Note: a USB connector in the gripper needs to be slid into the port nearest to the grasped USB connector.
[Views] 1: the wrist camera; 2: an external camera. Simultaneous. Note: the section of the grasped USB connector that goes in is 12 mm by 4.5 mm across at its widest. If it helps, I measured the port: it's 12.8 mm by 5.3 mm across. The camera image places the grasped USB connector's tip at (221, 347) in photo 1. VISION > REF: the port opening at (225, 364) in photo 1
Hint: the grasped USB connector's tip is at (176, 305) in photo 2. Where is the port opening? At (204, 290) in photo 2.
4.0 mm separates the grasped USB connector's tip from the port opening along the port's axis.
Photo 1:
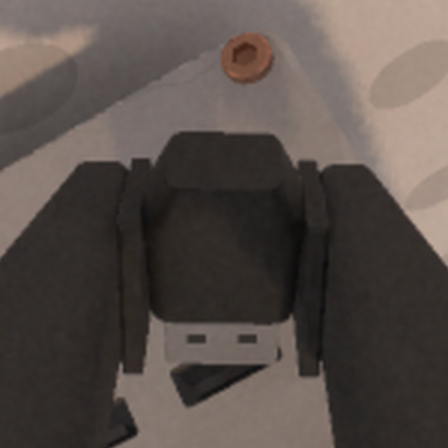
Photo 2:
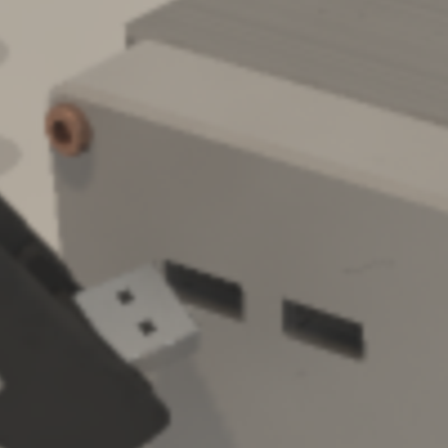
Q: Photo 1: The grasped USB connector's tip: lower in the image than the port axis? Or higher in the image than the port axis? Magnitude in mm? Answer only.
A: higher, 1.0 mm

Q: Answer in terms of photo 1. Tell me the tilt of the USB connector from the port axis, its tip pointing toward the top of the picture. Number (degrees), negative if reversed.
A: -16.2

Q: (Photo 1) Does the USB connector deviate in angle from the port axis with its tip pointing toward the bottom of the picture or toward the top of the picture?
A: down

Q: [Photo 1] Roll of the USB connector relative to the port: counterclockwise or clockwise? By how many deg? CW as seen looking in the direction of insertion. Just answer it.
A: clockwise, 23.9 degrees

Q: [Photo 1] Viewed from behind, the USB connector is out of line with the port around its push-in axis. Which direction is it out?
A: Clockwise

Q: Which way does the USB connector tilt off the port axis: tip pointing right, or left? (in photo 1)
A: left
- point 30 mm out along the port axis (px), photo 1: (131, 291)
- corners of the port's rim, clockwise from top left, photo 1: (167, 370), (264, 318), (285, 357), (186, 410)
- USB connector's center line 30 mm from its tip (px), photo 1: (224, 173)
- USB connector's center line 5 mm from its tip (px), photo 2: (141, 321)
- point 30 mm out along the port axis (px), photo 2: (40, 386)
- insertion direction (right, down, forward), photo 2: [0.56, -0.46, 0.69]
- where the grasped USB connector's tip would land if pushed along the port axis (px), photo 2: (197, 293)
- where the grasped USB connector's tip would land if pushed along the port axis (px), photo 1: (231, 355)
